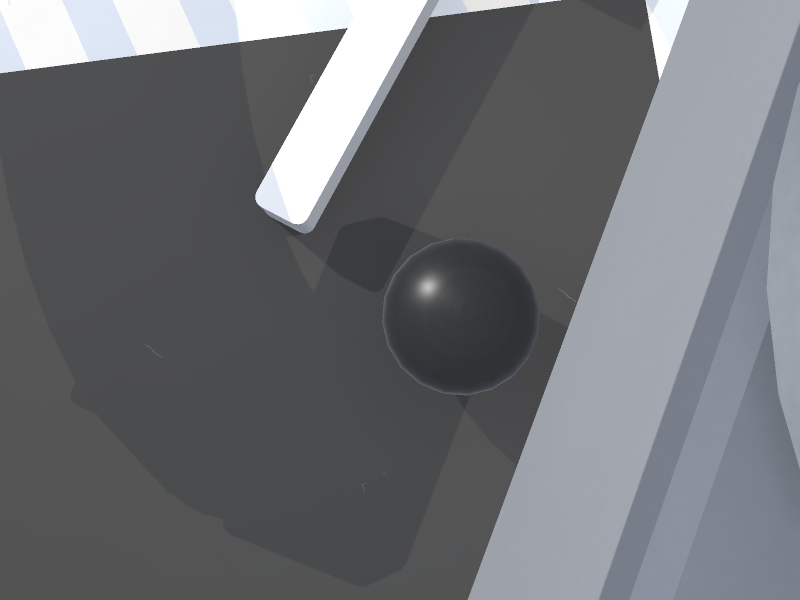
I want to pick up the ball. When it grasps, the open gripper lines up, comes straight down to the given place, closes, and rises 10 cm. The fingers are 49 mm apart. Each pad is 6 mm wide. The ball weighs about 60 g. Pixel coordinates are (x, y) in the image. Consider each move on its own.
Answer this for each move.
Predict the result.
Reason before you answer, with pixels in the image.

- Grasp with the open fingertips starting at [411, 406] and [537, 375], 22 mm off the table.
Way in: clear.
The fingers overlap it by 19 mm from their tips.
They only catch its edge, so the first finger pushes it aside.
Answer: A finger catches its edge, and pushes it aside.

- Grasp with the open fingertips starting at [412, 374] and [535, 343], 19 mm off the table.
Way in: a finger hits the ball at [411, 368].
Answer: A finger hits the ball on the way in.
